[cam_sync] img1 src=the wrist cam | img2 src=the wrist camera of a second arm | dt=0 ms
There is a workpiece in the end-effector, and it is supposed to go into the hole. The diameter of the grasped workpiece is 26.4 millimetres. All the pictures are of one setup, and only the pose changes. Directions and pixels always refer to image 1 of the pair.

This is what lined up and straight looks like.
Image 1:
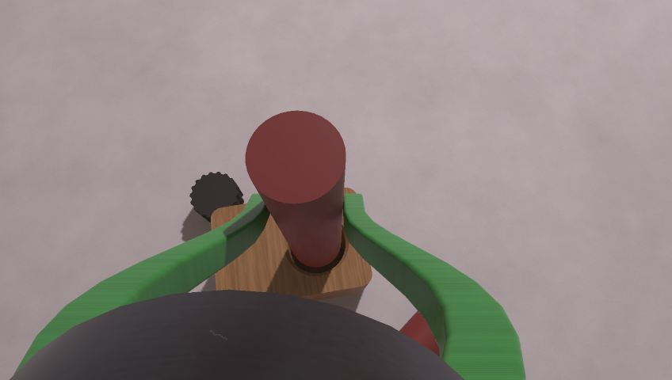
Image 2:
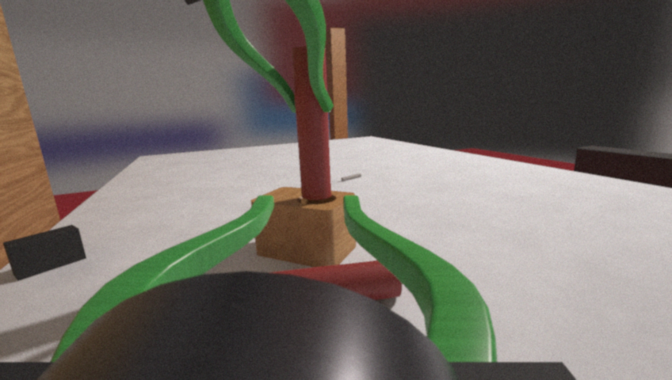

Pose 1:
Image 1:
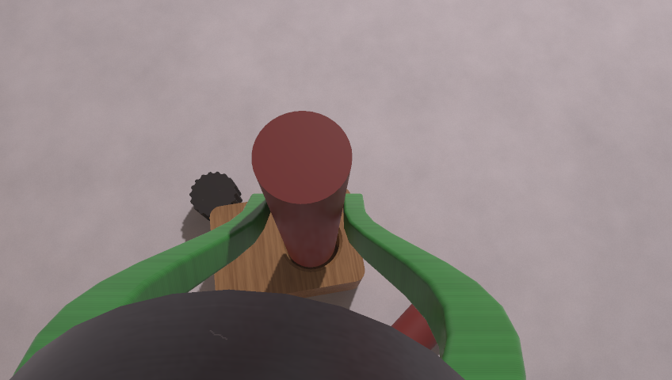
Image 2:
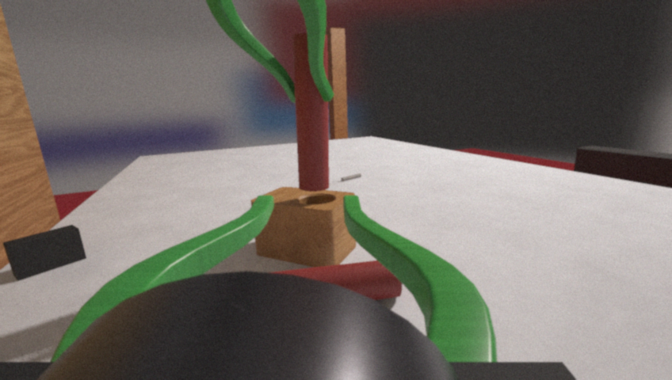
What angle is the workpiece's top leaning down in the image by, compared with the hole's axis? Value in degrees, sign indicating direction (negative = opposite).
0

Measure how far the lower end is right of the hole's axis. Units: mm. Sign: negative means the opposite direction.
0.3

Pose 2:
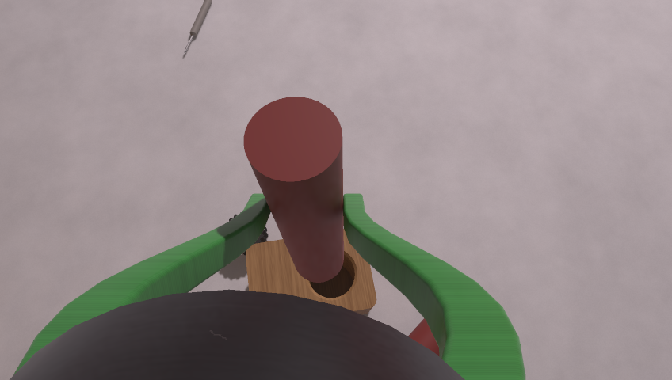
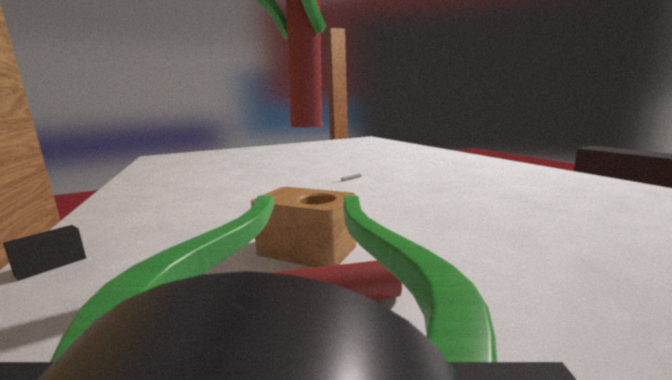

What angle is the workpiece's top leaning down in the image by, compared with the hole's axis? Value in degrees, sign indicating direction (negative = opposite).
-4

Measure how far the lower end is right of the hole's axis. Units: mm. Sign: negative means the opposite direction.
-5.4
